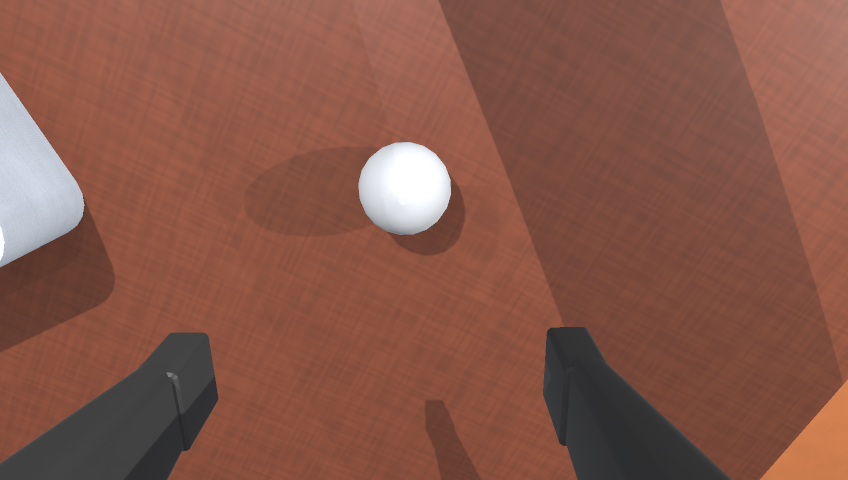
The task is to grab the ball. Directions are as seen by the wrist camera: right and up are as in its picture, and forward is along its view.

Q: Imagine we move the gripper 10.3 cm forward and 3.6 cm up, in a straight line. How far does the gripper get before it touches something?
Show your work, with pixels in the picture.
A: Path of the gripper's tip: (379, 365) to (400, 212)
Height above the table: 15.5 cm to 4.6 cm
Nothing is in the way.
Answer: All the way

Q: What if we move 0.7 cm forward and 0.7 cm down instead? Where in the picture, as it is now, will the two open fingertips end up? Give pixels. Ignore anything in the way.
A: (227, 392) and (536, 388)

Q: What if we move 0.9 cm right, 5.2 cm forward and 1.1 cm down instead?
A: (313, 362) and (537, 359)

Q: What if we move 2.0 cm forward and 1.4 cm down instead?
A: (247, 404) and (525, 401)

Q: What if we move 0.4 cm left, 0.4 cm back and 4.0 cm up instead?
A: (183, 166) and (526, 161)

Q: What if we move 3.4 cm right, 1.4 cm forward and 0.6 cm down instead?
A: (390, 379) and (684, 375)

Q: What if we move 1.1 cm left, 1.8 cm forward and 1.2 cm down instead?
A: (196, 401) and (480, 398)

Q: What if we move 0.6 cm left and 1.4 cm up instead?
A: (185, 298) and (514, 293)

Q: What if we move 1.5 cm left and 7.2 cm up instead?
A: (141, 8) and (470, 2)
